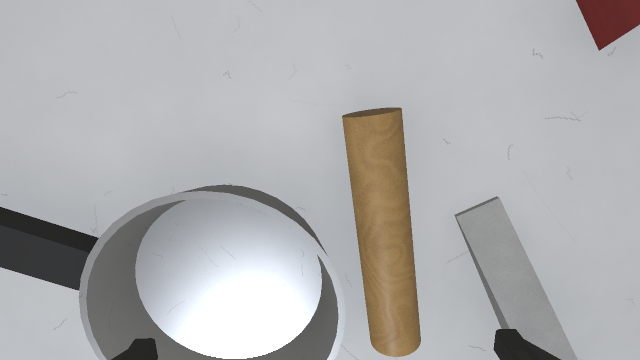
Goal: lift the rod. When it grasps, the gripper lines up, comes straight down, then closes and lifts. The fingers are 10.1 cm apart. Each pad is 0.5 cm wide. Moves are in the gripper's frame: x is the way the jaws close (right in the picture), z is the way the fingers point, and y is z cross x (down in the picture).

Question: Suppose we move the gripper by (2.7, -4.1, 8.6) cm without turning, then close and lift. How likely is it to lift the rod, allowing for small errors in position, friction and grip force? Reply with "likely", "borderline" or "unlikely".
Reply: likely

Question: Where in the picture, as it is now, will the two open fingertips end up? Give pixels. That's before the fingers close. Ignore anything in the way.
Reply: (273, 155) and (476, 149)

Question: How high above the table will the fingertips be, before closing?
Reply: 1.1 cm

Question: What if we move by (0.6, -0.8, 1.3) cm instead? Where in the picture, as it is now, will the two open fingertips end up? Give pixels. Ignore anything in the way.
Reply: (187, 298) and (495, 290)

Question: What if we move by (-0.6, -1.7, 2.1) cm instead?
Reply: (156, 263) and (452, 256)
